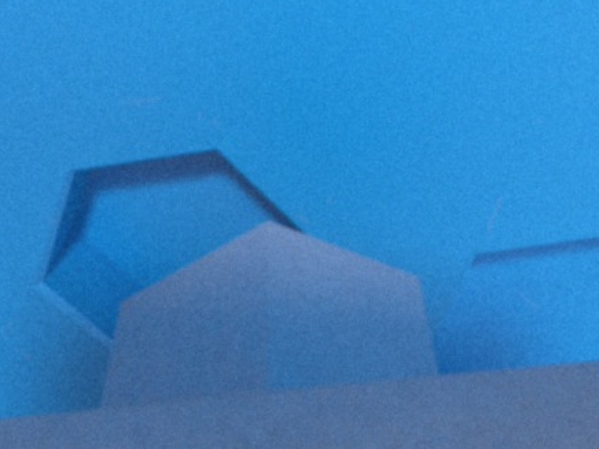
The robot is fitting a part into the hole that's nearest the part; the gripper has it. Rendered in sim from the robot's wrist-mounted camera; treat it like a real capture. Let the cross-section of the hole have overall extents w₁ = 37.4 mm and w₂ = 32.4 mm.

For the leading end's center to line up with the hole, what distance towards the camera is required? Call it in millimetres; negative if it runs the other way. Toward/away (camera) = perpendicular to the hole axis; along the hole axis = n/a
-9
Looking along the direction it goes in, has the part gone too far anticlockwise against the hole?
Yes
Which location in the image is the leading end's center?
x=276, y=353
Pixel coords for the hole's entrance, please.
x=175, y=266
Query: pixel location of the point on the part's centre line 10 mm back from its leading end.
x=276, y=430
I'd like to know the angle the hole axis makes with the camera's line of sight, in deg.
41
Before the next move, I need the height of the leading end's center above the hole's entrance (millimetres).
21
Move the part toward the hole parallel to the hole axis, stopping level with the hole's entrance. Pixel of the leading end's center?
x=294, y=233
